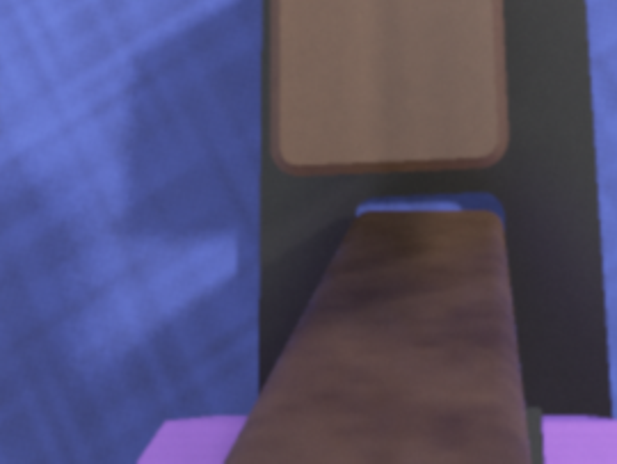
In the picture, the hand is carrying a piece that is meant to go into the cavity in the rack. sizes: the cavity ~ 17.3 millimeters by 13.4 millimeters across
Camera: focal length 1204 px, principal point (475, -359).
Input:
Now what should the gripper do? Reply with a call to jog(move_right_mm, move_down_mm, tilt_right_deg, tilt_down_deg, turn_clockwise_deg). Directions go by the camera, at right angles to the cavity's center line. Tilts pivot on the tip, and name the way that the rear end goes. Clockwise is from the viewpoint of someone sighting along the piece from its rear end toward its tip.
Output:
jog(0.2, 0.2, 0, 0, -2)
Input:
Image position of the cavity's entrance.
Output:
(431, 302)
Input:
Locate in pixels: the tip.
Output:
(426, 319)
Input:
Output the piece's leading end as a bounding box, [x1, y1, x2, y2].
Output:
[353, 216, 497, 426]
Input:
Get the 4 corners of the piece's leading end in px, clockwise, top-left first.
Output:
(358, 216), (496, 216), (497, 426), (353, 426)
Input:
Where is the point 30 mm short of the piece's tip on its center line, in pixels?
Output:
(406, 451)
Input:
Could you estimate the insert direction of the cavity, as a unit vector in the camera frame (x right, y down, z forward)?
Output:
[0.00, 0.28, 0.96]
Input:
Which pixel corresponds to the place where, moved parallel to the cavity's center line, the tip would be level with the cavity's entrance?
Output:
(429, 299)
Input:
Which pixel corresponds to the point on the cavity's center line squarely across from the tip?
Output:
(428, 322)
